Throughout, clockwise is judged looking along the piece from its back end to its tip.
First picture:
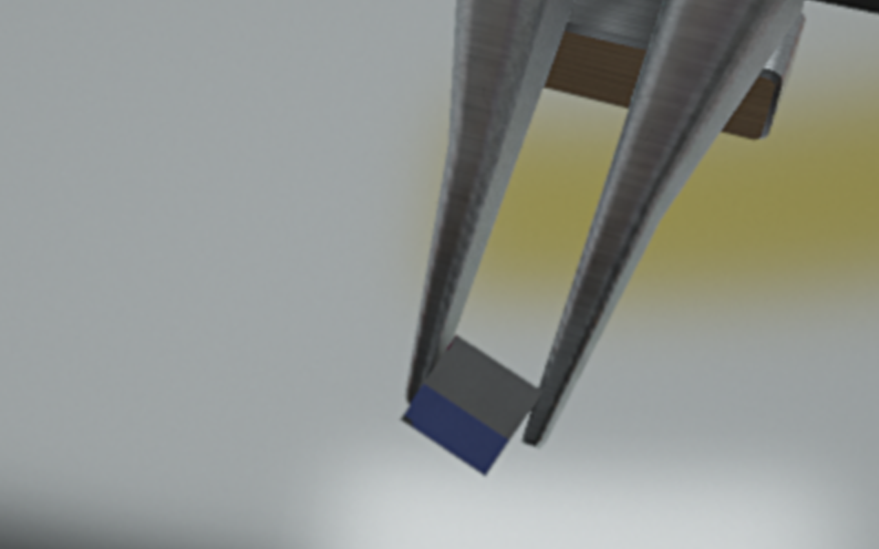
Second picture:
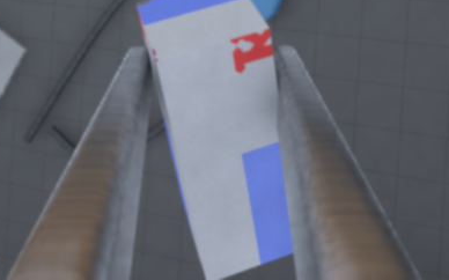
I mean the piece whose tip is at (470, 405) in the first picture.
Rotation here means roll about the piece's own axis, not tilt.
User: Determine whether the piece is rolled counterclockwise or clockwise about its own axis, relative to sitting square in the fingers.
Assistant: Counterclockwise
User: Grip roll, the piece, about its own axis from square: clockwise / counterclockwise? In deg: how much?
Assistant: Counterclockwise, 16 degrees
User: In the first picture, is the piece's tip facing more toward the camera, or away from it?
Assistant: Toward
